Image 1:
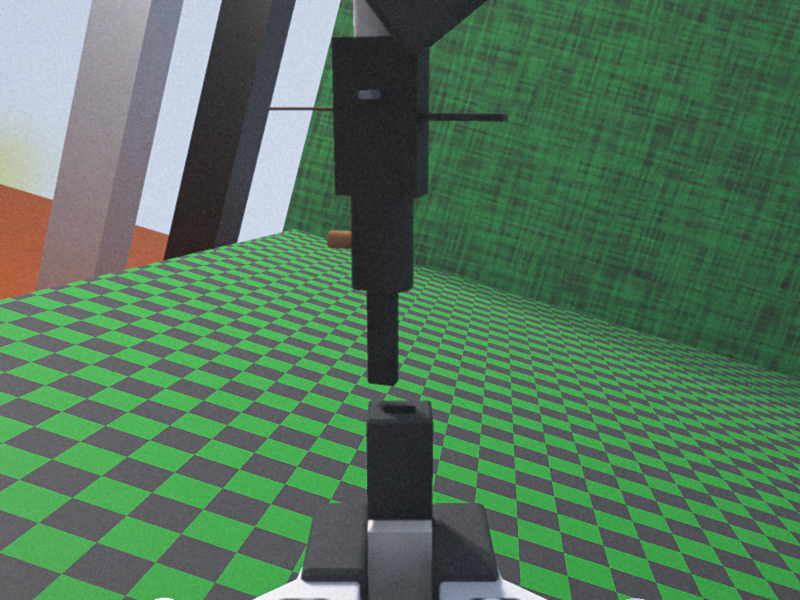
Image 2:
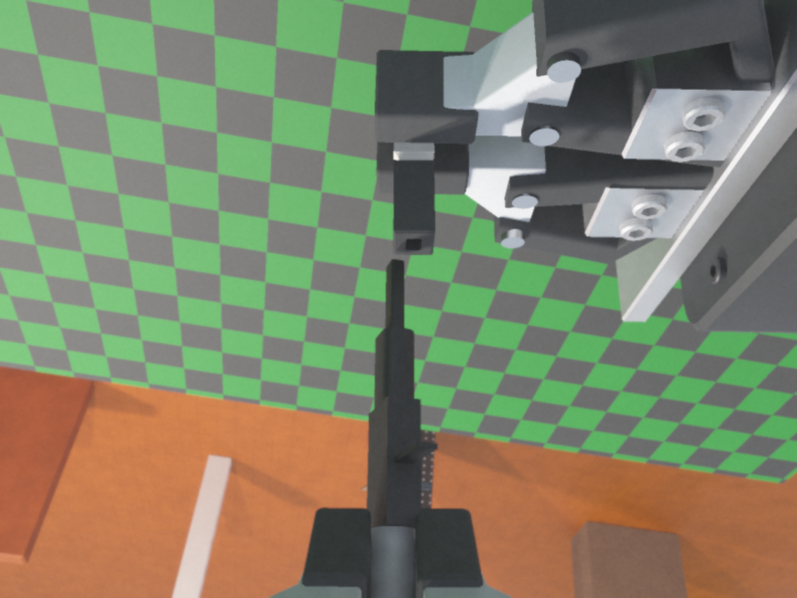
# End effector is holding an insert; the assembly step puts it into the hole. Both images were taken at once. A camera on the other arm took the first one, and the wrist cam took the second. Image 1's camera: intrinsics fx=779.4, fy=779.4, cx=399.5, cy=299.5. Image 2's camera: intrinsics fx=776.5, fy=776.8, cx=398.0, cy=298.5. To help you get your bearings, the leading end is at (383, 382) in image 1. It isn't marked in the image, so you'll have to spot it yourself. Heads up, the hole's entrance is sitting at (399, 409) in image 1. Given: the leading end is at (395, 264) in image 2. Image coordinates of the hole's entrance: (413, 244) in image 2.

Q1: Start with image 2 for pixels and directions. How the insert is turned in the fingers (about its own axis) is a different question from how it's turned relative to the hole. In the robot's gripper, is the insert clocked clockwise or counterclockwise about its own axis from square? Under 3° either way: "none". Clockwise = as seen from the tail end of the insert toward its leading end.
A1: Clockwise
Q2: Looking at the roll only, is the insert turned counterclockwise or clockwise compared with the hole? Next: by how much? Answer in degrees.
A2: Clockwise, 17°
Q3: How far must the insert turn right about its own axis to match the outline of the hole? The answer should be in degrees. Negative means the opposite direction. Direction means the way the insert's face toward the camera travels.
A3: -17
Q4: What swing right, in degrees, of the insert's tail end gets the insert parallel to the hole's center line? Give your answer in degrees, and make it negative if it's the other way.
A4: 0
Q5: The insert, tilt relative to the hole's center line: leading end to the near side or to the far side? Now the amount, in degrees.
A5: 0°
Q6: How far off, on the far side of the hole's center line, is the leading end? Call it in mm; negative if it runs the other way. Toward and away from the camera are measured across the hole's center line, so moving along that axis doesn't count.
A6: 2.1
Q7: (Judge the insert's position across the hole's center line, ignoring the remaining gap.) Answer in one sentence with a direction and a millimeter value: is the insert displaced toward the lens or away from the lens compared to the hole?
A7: It is displaced 2.1 mm away from the lens.
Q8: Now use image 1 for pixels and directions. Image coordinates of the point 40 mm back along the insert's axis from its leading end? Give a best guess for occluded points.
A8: (381, 45)
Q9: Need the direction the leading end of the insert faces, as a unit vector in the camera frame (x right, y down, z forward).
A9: [0.00, 0.97, 0.26]
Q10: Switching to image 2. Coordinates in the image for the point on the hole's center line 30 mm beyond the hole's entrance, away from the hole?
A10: (414, 431)
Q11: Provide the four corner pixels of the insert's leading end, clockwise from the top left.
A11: (392, 258), (405, 260), (398, 269), (385, 267)
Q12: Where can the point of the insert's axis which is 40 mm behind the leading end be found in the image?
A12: (392, 523)
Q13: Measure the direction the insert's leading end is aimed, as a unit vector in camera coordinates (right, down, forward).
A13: [0.01, -0.91, 0.41]
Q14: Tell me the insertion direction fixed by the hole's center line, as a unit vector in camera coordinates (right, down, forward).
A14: [0.01, -0.91, 0.41]
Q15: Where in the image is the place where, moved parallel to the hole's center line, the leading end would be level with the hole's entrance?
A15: (395, 250)
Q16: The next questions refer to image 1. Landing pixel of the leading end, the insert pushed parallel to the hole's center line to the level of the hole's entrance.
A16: (383, 400)
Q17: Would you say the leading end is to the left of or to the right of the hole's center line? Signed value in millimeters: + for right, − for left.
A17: -2.1
